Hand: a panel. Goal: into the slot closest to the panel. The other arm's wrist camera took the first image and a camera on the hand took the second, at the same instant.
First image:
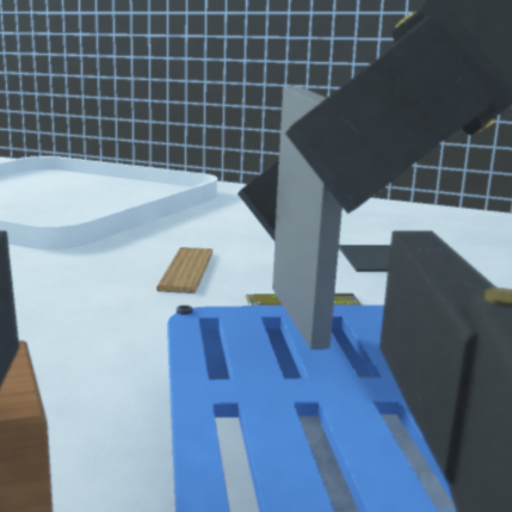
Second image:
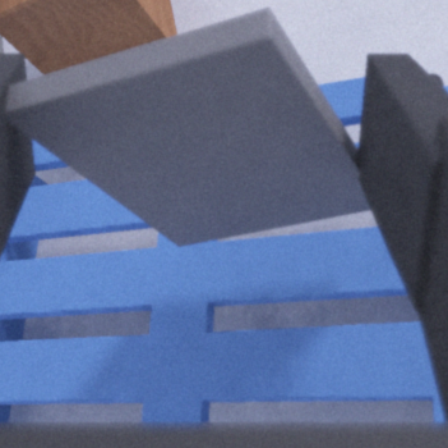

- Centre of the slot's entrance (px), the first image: (282, 344)
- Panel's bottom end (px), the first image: (298, 316)
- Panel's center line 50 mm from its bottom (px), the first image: (311, 127)
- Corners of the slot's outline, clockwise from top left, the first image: (261, 317), (281, 317), (308, 378), (284, 378)
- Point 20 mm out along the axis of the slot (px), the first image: (286, 275)
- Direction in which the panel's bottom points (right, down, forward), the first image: [-0.02, 0.93, 0.37]
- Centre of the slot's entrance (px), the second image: (308, 218)
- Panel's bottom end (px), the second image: (275, 217)
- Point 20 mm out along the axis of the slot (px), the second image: (277, 178)
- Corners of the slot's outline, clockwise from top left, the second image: (212, 215), (414, 193), (417, 222), (210, 241)
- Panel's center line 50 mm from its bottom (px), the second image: (151, 90)
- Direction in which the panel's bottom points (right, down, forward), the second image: [0.43, 0.46, 0.78]
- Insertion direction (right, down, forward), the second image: [0.40, 0.46, 0.79]
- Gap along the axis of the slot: 9.7 mm
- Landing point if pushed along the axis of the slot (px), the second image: (290, 234)
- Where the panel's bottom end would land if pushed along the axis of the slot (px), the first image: (296, 350)
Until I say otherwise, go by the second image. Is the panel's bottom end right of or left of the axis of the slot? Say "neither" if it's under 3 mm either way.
Left
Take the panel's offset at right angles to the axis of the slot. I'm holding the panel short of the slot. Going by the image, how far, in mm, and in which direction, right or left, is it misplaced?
3.9 mm, left
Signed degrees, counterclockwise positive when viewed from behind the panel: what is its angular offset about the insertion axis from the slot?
+4
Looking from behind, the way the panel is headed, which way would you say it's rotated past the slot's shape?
Counterclockwise.
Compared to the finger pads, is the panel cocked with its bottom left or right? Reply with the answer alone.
Right
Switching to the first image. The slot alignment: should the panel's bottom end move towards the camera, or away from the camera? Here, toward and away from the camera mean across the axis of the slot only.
Away
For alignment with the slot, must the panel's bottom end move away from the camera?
Yes
